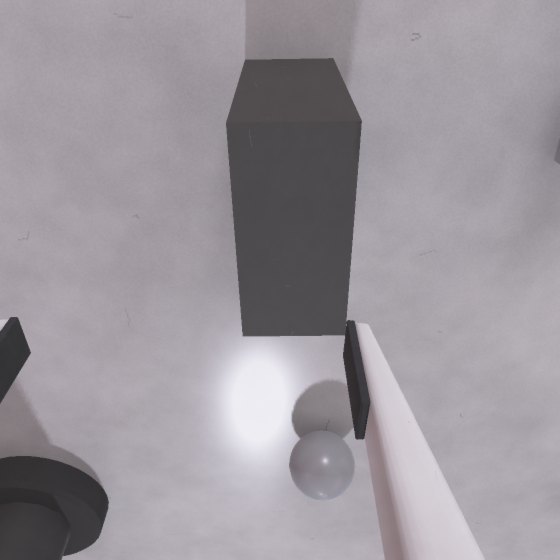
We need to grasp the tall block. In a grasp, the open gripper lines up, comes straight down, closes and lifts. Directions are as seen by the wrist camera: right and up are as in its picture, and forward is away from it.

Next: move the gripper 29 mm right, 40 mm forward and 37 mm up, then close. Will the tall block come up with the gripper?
Yes

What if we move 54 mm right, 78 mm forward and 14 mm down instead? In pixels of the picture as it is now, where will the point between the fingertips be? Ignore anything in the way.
[356, 349]

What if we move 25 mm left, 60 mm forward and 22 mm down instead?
[148, 378]
